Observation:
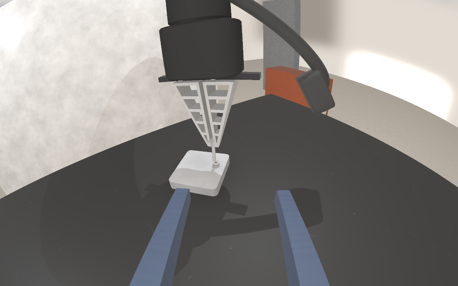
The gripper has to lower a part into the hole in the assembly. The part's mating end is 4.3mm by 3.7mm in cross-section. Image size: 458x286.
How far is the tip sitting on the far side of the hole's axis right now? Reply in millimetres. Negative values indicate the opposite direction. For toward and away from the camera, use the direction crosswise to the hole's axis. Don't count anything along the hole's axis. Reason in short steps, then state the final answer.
Tip at [214, 160], hole at [215, 162]
Gap along the axis ≈ 6.3 mm
Pushed straight in, it lands at [214, 164]
Its miss has a component of 1.9 px closer to the camera
Scale that way ≈ 0.47 px/mm
Offset = 1.9 / 0.47 = 4.0 mm
Answer: -4.0
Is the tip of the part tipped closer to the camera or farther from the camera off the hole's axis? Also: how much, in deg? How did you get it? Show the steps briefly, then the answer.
If it were straight, the part would be seen about 52° from end-on
It's seen about 50° from end-on
Its upper end leans 52 - 50 = 2° closer to the camera, so its tip points farther from the camera
Answer: Farther, 2 degrees
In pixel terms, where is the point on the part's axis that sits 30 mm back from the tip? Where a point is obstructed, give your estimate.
[212, 141]
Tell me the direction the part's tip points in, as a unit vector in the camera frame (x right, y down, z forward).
[0.01, 0.82, 0.58]
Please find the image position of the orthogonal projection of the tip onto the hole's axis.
[215, 158]
